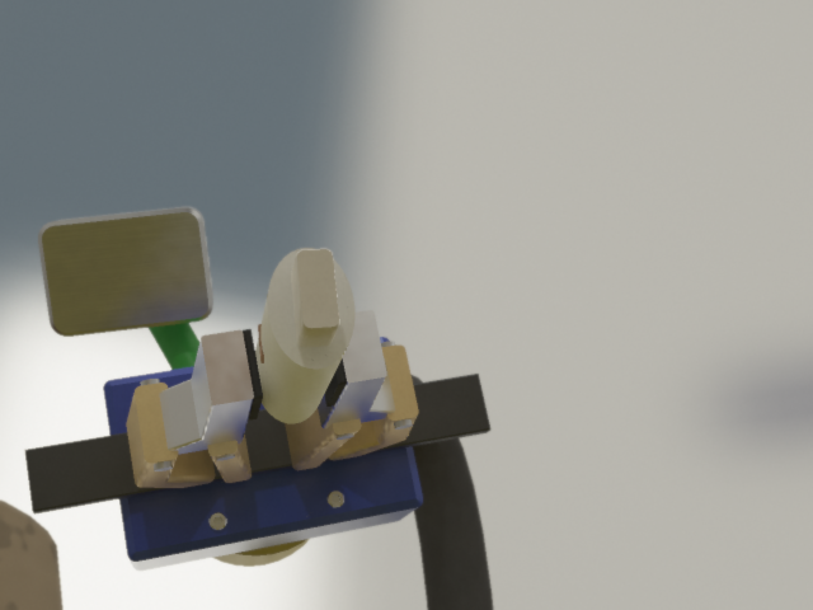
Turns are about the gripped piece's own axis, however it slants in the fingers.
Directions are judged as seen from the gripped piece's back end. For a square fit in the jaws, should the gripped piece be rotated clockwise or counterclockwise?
Clockwise
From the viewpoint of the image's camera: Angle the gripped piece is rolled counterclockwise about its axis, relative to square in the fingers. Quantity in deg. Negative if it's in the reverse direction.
-5
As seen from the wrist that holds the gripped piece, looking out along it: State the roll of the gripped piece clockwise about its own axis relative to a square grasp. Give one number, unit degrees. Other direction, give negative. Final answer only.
-5
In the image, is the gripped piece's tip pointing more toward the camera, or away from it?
Toward
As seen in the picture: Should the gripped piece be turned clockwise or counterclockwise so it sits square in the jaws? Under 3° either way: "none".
Counterclockwise
